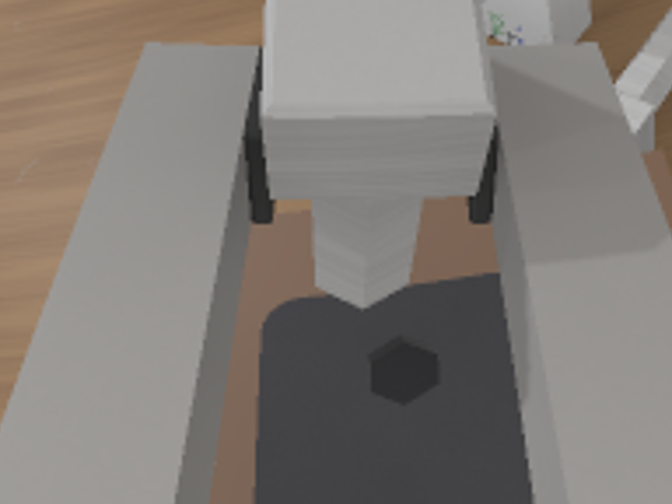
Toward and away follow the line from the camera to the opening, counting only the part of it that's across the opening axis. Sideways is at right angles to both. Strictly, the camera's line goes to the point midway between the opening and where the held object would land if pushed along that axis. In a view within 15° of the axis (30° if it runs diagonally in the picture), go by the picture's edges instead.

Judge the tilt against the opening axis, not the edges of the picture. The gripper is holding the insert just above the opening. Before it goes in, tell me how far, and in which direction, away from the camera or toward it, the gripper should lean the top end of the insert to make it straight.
12 degrees, away from the camera
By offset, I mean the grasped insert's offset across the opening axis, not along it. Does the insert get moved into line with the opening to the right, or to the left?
left
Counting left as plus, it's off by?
-1.2 mm
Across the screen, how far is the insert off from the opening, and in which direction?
1.2 mm to the right
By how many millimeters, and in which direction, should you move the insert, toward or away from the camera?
6.5 mm away from the camera
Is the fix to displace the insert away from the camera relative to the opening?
Yes
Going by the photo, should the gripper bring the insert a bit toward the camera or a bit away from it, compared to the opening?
A bit away from the camera, 6.5 mm.
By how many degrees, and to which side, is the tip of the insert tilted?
10° to the left
